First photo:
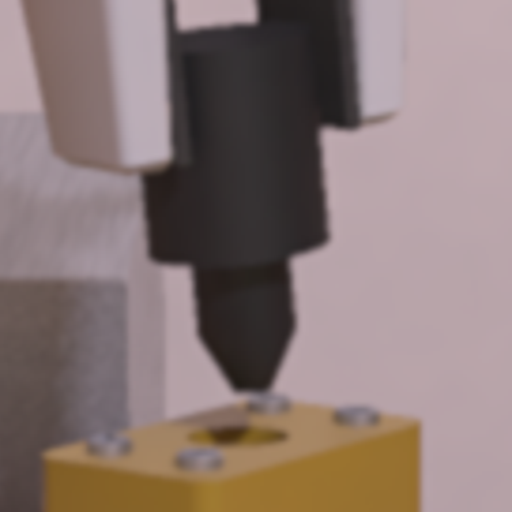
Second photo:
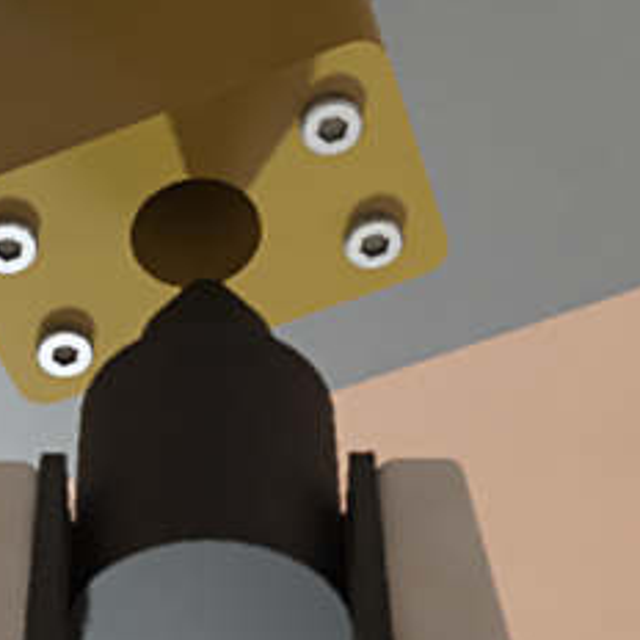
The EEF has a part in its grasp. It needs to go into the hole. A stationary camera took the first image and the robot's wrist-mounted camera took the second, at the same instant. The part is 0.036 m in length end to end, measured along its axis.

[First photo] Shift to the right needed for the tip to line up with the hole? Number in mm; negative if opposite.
-1.6
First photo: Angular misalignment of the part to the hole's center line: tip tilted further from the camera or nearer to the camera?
Further
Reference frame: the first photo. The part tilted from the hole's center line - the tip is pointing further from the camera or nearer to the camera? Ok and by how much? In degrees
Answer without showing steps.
Further, 3 degrees
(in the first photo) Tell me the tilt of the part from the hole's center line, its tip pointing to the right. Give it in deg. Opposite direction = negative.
5
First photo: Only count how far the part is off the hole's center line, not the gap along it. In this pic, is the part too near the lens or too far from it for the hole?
Too near
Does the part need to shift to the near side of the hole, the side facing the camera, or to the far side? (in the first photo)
far
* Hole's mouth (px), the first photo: (237, 436)
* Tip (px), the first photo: (252, 390)
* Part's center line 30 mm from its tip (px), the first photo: (225, 100)
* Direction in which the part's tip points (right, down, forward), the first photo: [0.12, 0.96, 0.25]
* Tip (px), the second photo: (206, 299)
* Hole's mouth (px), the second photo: (196, 234)
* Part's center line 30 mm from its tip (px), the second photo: (207, 573)
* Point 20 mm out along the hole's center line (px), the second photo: (222, 398)
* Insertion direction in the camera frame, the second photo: [-0.07, -0.71, 0.70]
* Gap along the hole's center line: 5.2 mm
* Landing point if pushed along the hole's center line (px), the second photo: (199, 259)
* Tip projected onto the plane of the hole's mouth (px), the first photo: (253, 440)
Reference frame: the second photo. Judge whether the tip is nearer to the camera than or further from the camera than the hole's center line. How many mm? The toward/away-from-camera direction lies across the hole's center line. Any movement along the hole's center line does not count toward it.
Further, 2.4 mm
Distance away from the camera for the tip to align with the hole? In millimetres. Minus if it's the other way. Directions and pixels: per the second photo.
-2.4
